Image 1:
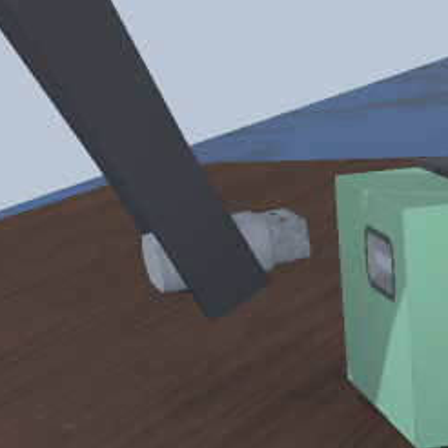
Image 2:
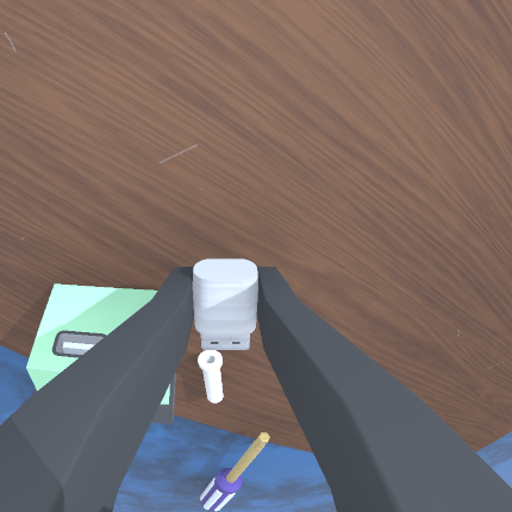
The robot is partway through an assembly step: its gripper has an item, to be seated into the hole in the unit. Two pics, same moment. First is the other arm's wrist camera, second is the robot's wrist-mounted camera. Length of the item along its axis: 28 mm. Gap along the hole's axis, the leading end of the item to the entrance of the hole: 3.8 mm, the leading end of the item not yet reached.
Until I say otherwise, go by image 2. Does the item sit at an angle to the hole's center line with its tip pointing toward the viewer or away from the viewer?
Toward

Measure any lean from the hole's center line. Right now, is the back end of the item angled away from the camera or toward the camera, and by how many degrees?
Away from the camera, 6 degrees

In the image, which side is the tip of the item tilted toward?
Right

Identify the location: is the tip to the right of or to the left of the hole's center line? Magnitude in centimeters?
Right, 4.46 cm

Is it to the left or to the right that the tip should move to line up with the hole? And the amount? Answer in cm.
Left, 4.46 cm

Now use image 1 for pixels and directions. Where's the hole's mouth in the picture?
[379, 262]

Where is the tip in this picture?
[297, 231]

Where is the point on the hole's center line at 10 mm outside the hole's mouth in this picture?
[317, 269]

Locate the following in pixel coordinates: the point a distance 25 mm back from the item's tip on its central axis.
[166, 260]

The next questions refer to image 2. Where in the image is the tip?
[225, 341]

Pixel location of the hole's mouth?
[80, 344]

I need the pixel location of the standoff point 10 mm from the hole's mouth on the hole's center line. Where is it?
[74, 324]

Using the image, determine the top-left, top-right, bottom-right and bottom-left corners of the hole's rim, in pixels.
[60, 332], [105, 336], [101, 356], [54, 352]

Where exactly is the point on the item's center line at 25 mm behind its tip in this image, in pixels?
[225, 277]

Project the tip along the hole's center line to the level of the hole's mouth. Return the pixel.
[224, 349]

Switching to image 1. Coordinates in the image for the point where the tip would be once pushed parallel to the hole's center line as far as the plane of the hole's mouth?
[317, 229]
